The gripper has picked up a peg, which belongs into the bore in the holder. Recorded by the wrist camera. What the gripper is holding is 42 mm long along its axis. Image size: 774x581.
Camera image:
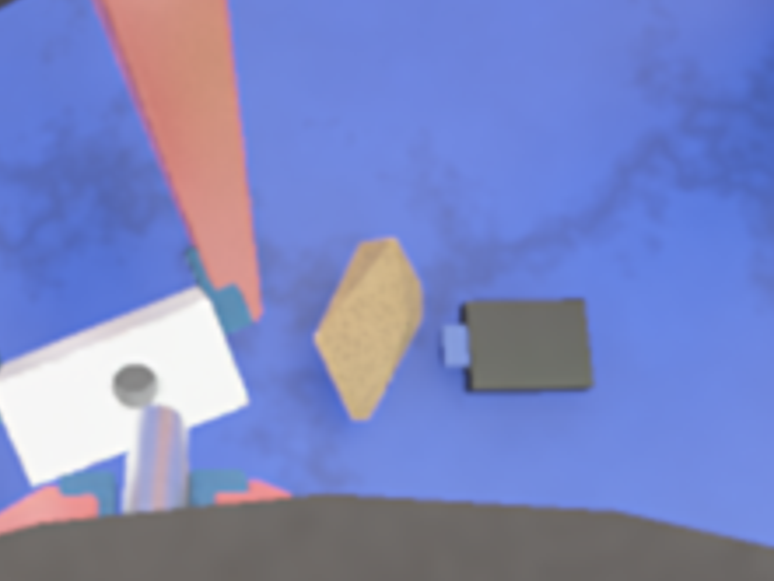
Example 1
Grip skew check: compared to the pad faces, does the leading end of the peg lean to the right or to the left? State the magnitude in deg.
Right, 4°
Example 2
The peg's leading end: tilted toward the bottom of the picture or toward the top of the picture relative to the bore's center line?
Up
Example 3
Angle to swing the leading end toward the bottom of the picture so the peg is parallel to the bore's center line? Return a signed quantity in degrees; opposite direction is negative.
7
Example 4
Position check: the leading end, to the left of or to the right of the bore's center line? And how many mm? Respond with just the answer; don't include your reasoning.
Right, 3 mm
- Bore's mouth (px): x=135, y=387
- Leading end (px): x=159, y=428
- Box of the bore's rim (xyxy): [111, 363, 160, 410]
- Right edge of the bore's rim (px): x=160, y=387
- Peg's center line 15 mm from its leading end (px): x=157, y=470
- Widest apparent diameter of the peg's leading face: 55 px
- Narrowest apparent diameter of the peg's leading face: 50 px
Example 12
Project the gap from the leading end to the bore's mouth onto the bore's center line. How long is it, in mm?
Hard to tell when looking along the axis: probably 20 to 38 mm. A side view would settle it.
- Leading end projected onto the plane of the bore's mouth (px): x=151, y=391
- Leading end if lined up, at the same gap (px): x=140, y=424
